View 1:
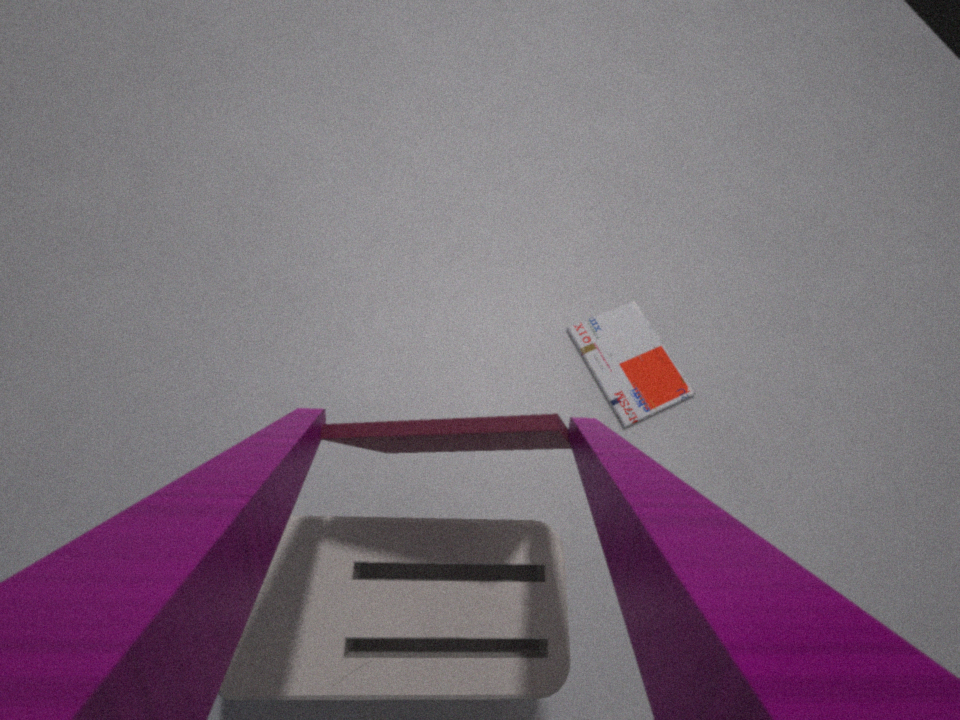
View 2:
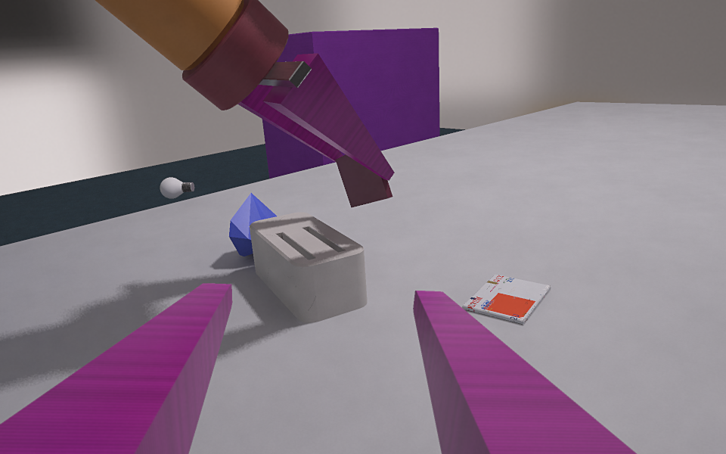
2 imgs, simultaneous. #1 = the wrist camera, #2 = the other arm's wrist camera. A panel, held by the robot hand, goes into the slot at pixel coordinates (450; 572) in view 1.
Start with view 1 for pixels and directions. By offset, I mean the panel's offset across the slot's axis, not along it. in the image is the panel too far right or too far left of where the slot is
too far right
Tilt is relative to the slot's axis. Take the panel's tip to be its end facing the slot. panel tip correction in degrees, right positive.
-20
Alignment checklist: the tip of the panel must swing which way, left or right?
left
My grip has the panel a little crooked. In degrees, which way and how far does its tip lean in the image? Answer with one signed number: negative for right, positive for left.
-20°
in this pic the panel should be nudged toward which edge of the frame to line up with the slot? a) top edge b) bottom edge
b
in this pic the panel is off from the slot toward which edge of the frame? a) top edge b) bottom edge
a
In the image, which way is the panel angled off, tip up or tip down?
Tip up
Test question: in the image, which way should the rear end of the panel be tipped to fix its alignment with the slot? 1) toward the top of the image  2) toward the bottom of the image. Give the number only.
1
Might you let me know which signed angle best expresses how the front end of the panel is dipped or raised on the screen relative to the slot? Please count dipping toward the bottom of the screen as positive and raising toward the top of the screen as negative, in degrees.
-6°
